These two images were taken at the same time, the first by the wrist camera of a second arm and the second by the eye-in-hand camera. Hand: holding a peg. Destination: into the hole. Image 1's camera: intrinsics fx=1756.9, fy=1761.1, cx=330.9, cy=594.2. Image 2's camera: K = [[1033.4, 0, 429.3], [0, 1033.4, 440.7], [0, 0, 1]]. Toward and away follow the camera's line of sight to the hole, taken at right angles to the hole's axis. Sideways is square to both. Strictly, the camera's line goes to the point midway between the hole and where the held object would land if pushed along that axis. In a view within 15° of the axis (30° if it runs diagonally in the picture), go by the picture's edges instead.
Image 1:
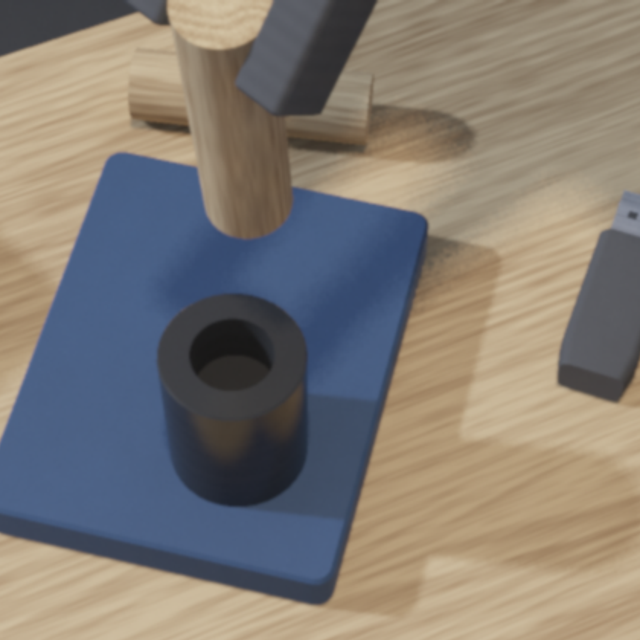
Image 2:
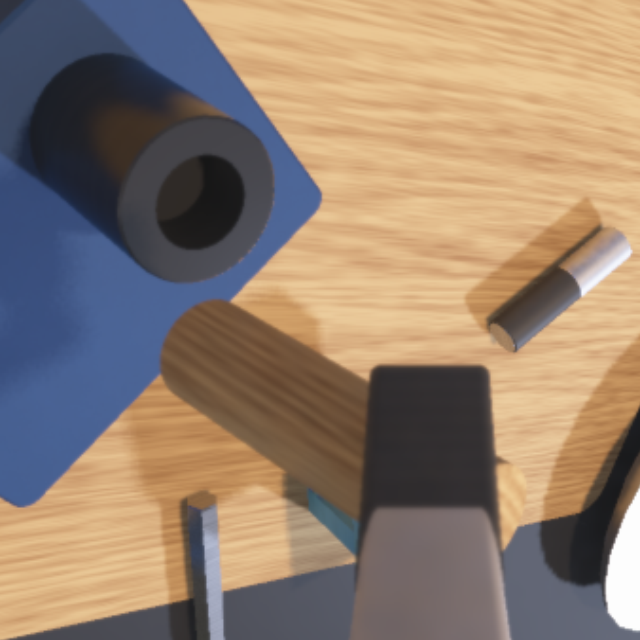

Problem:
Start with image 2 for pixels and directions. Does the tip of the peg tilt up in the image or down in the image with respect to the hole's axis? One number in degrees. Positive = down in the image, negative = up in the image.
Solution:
+7

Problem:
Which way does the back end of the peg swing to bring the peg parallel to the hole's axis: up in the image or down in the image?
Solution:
Down

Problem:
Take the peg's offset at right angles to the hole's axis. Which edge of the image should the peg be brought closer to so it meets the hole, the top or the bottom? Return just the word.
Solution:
top

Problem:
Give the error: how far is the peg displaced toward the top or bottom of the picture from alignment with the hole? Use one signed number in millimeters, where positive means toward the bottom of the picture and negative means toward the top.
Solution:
+15.3 mm

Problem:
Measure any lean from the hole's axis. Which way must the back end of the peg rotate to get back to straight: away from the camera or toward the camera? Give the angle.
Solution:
Toward the camera, 2°

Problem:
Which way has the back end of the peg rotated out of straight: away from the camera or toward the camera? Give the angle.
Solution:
Away from the camera, 2°

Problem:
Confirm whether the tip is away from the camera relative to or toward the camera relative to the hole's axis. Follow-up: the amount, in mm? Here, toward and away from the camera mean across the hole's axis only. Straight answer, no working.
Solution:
Toward, 1.1 mm

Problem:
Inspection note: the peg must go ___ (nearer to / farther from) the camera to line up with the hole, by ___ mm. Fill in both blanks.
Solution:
Farther from, 1.1 mm
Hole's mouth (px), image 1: (232, 354)
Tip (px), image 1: (248, 199)
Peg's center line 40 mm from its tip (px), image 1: (226, 45)
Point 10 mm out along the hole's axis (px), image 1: (229, 320)
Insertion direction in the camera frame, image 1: [-0.01, 0.43, 0.90]
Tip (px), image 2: (206, 350)
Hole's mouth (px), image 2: (201, 203)
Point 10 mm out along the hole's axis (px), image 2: (237, 229)
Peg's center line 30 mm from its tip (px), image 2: (360, 448)
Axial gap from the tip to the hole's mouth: 22.2 mm
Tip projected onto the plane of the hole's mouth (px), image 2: (129, 280)
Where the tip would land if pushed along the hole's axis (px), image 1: (253, 281)

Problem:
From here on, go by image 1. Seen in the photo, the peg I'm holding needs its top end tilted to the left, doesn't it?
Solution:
No

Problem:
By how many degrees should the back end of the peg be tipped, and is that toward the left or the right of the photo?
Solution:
3°, toward the right.
